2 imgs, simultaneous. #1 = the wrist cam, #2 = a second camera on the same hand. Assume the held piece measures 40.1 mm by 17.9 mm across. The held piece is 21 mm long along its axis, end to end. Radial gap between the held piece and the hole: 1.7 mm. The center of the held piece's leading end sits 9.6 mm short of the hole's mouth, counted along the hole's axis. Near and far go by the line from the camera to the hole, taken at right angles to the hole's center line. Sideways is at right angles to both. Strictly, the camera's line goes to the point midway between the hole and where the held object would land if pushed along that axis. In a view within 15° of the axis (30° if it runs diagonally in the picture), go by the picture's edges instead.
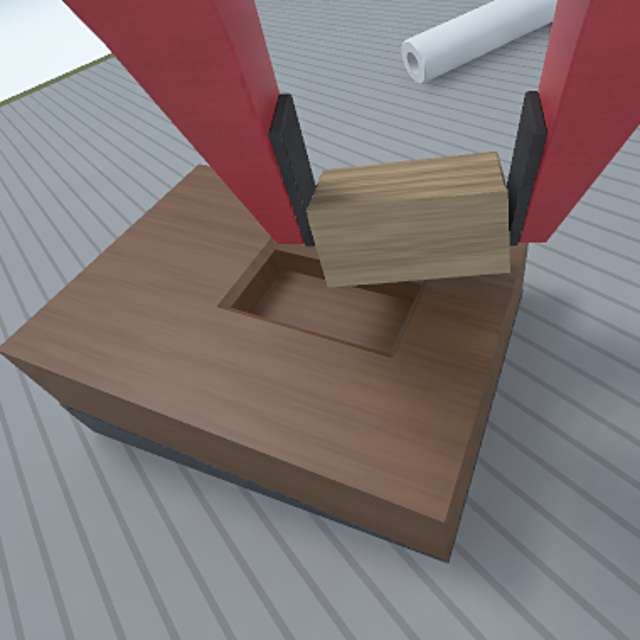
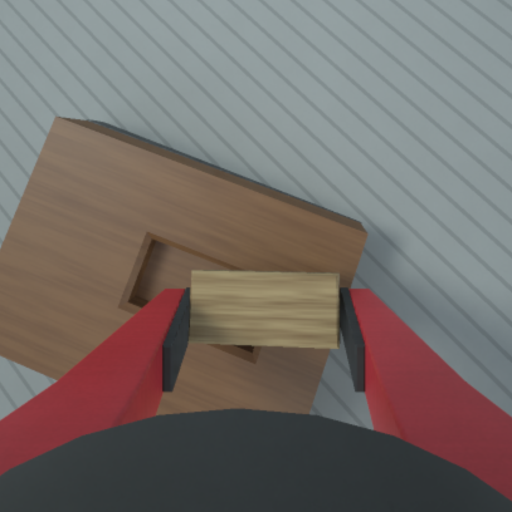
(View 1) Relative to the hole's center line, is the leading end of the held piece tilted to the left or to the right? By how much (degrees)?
Right, 1 degree
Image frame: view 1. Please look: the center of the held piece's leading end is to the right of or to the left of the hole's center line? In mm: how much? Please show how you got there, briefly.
Leading end at (418, 258), hole at (324, 290)
Gap along the axis ≈ 9.6 mm
Pushed straight in, it lands at (421, 284)
Its miss has a component of 95.5 px to the right
Scale that way ≈ 4.04 px/mm
Offset = 95.5 / 4.04 = 23.6 mm
Answer: Right, 23.6 mm
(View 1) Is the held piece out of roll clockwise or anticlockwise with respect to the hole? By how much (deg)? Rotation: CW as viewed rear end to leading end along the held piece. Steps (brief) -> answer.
Across its leading end, its midline runs from (337, 265) to (502, 250)
Matched to the hole, that would run from (346, 249) to (500, 268)
So it's rolled about 20° anticlockwise
Answer: Anticlockwise, 20 degrees
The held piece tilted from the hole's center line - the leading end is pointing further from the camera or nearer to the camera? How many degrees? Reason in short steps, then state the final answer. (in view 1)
If it were straight, the held piece would be seen about 43° from end-on
It's seen about 55° from end-on
Its rear end leans 55 - 43 = 12° further from the camera, so its leading end points nearer to the camera
Answer: Nearer, 12 degrees
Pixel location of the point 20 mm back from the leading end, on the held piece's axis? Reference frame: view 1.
(406, 182)
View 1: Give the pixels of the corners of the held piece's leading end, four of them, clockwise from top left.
(342, 245), (498, 231), (506, 273), (331, 287)
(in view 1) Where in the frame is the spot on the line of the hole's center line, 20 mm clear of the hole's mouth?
(307, 233)
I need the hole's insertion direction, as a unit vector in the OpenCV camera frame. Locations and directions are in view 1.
[0.07, 0.71, 0.71]
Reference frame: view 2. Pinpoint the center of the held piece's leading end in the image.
(272, 303)
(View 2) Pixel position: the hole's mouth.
(199, 296)
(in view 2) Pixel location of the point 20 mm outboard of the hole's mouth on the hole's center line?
(186, 314)
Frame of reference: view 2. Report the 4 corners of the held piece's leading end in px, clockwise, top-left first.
(211, 271), (337, 274), (338, 336), (207, 331)
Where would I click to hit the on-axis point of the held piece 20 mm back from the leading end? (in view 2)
(263, 308)
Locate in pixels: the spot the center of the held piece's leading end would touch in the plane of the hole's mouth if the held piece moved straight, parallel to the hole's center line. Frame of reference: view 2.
(274, 294)
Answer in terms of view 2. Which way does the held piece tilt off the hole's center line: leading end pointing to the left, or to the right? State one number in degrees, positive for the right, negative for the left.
8
